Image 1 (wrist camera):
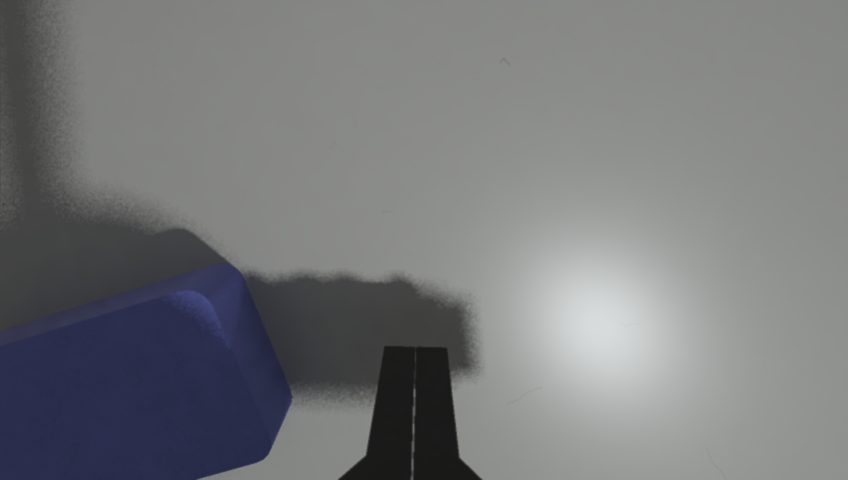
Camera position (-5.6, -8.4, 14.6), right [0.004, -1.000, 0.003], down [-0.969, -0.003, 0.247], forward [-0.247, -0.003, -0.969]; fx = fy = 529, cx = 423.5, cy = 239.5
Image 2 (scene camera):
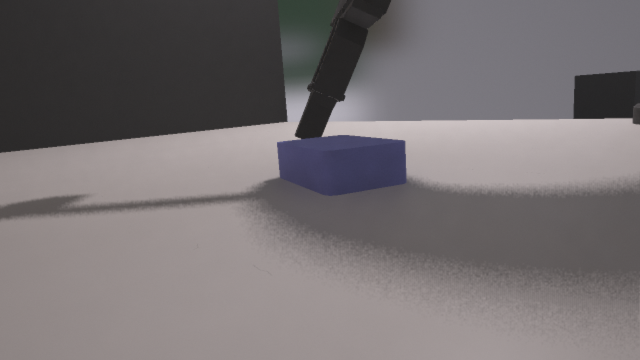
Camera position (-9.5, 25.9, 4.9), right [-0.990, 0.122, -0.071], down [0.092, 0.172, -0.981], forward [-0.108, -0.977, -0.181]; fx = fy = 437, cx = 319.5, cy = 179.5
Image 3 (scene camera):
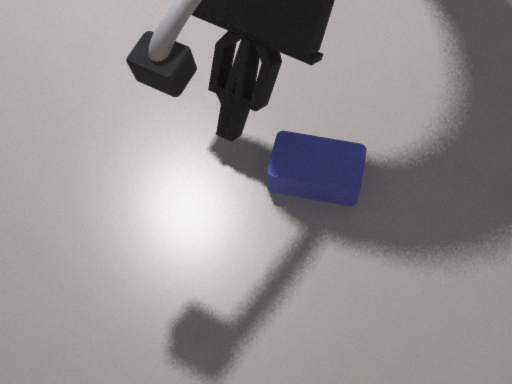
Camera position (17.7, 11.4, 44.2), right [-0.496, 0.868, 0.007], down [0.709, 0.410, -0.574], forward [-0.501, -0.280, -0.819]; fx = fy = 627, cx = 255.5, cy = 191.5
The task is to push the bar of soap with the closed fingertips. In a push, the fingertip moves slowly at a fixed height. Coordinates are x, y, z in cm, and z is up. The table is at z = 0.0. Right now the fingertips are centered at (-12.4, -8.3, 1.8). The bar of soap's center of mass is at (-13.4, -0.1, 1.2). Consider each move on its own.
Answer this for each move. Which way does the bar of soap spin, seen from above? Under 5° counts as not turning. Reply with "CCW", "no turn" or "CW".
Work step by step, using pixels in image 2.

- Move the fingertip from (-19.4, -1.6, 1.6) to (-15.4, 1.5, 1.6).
Center of mass: (336, 160)
Path: (422, 143) to (373, 154)
Looking along the push, its line passes 2.4 cm left of the center of mass.
Pushing on the left turns it clockwise.
Answer: CW

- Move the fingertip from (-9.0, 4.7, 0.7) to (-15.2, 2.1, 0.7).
Center of mass: (336, 160)
Path: (263, 190) to (374, 171)
Looking along the push, its line passes 2.7 cm right of the center of mass.
Pushing on the right turns it counterclockwise.
Answer: CCW

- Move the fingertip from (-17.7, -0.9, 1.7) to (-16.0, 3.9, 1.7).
Center of mass: (336, 160)
Path: (400, 144) to (397, 156)
Looking along the push, its line passes 3.7 cm left of the center of mass.
Pushing on the left turns it clockwise.
Answer: CW

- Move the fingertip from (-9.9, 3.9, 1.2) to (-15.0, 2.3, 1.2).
Center of mass: (336, 160)
Path: (280, 176) to (371, 163)
Looking along the push, its line passes 2.7 cm right of the center of mass.
Pushing on the right turns it counterclockwise.
Answer: CCW

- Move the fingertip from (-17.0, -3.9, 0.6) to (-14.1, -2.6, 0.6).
Center of mass: (336, 160)
Path: (378, 157) to (340, 163)
Looking along the push, its line passes 2.1 cm right of the center of mass.
Pushing on the right turns it counterclockwise.
Answer: CCW

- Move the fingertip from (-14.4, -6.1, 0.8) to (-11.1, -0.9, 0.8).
Center of mass: (336, 160)
Path: (336, 153) to (298, 167)
Looking along the push, its line passes 2.4 cm right of the center of mass.
Pushing on the right turns it counterclockwise.
Answer: CCW
